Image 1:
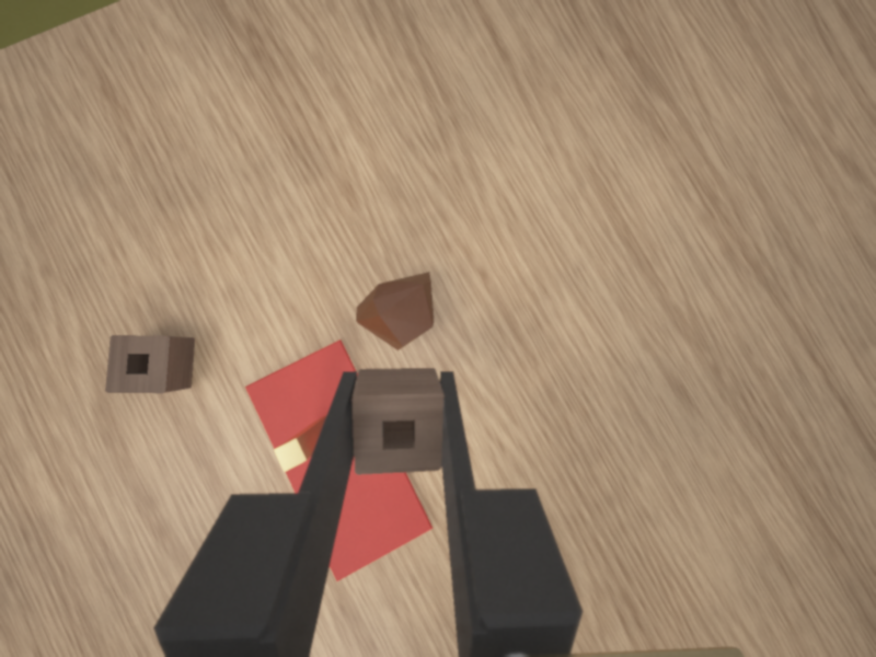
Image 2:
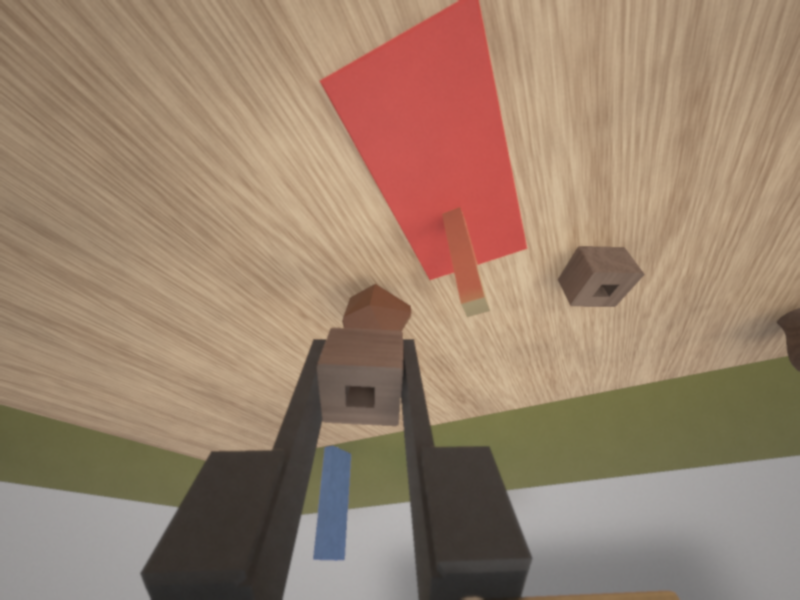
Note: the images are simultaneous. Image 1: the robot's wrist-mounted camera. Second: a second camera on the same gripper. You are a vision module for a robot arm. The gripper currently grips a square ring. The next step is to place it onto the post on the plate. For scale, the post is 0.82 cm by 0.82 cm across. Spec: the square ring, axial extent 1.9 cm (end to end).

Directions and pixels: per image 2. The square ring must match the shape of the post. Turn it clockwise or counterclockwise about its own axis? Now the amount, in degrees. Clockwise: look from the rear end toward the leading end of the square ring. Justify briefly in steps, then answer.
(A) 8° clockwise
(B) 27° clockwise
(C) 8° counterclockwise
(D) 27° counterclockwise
Across its leading end, its midline runs from (331, 355) to (401, 358)
Matched to the post, that would run from (336, 367) to (398, 346)
So it's rolled about 27° clockwise
Final answer: D

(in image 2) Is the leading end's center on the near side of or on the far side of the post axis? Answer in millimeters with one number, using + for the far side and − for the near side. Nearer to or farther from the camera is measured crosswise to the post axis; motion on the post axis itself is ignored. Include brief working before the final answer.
Image 2: leading end at (366, 357), post at (475, 307)
Image 1: leading end at (397, 402), post at (290, 455)
Let g be the gap along the axis, d the offset away from image 2's camera, and s the offset to the right in image 2
s ≈ -39.1 mm
In image 2 it looks 8.8 mm out along the axis: 0.8 g + 0.58 d + 0.13 s = 8.8
In image 1 it looks 9.6 mm across the axis (down is positive): -0.85 d - 0.53 s = 9.6
Solving: g = 7.9 mm, d = 13.1 mm
Final answer: 13.1

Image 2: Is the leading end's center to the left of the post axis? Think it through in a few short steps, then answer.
Leading end at (366, 357), post at (475, 307)
Gap along the axis ≈ 7.9 mm
Pushed straight on, it lands at (367, 338)
Its miss has a component of 110.7 px left
Scale that way ≈ 2.83 px/mm
Offset = 110.7 / 2.83 = 39.1 mm
Final answer: yes

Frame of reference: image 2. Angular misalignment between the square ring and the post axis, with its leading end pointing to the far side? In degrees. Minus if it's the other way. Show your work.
Leading end at (366, 357)
10 mm back along its center line: (363, 377)
If it were straight, that would be at (365, 383)
The difference has a component of 5.0 px to the near side
At about 1.46 px/mm, that's 5.0 / 1.46 = 3.4 mm
Its rear end leans asin(3.4 / 10) = 20° that way, so its leading end points to the far side
Final answer: 20
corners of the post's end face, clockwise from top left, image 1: (273, 450), (296, 438), (306, 460), (284, 471)
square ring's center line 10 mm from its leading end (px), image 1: (398, 418)
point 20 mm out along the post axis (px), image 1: (265, 475)
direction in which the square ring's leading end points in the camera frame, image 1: [-0.12, -0.26, 0.96]
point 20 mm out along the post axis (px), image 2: (488, 360)
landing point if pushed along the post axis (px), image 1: (398, 399)
